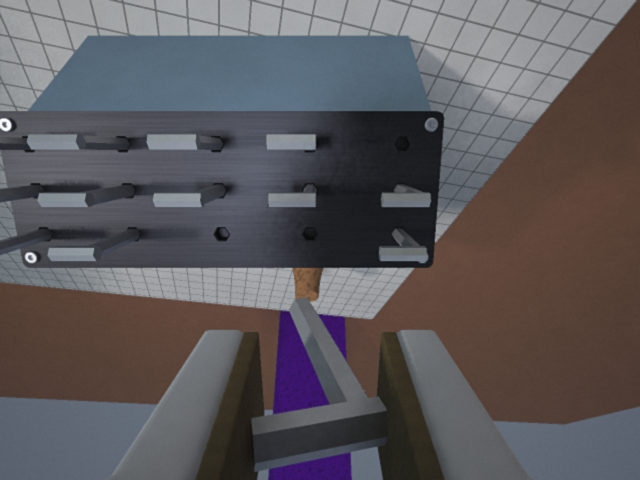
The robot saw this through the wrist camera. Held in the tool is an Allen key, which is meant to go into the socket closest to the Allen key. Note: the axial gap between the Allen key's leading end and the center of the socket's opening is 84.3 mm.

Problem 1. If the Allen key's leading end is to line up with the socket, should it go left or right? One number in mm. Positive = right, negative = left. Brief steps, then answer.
Leading end at [300, 307], socket at [310, 234]
Gap along the axis ≈ 84.3 mm
Pushed straight in, it lands at [310, 230]
Its miss has a component of 0.2 px right
Scale that way ≈ 2.2 px/mm
Offset = 0.2 / 2.2 = 0.1 mm
=> -0.1
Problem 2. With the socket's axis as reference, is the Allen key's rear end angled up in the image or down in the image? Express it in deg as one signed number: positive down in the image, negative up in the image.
-1
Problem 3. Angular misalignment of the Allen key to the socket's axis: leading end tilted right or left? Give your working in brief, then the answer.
Leading end at [300, 307]
30 mm back along its center line: [340, 384]
If it were straight, that would be at [290, 392]
The difference has a component of 50.1 px right
At about 6.74 px/mm, that's 50.1 / 6.74 = 7.4 mm
Its rear end leans asin(7.4 / 30) = 14° that way, so its leading end points left
=> left
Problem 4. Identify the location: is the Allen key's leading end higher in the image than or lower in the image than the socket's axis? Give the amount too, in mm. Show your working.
Leading end at [300, 307], socket at [310, 234]
Gap along the axis ≈ 84.3 mm
Pushed straight in, it lands at [310, 230]
Its miss has a component of 3.8 px up in the image
Scale that way ≈ 2.15 px/mm
Offset = 3.8 / 2.15 = 1.8 mm
=> higher, 1.8 mm
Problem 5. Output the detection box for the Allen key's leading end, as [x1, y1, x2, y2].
[289, 297, 312, 318]
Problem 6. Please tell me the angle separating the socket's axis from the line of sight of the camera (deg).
13°
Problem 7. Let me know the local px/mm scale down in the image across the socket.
2.1
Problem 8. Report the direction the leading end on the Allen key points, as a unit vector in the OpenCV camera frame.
[-0.25, -0.20, 0.95]
